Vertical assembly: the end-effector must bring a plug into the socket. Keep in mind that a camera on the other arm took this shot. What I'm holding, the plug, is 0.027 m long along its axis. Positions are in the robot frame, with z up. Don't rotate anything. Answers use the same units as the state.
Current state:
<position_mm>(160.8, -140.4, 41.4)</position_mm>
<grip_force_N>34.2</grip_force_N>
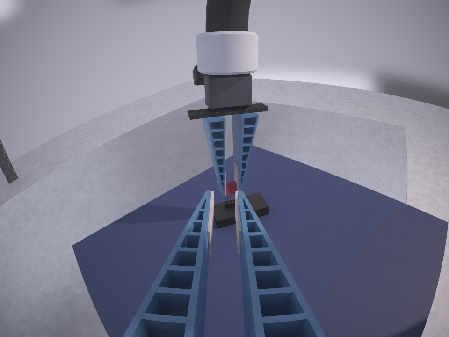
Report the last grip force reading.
34.2 N
